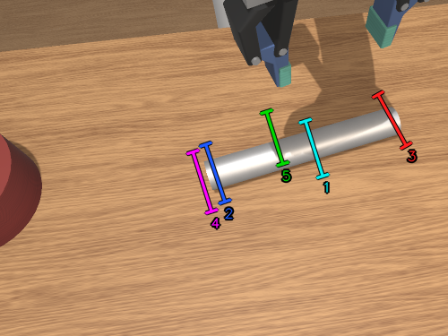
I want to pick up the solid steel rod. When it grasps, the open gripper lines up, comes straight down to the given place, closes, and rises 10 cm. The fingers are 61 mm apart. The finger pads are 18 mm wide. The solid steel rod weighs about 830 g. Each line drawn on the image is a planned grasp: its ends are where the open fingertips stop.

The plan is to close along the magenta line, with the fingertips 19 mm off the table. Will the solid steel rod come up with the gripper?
No
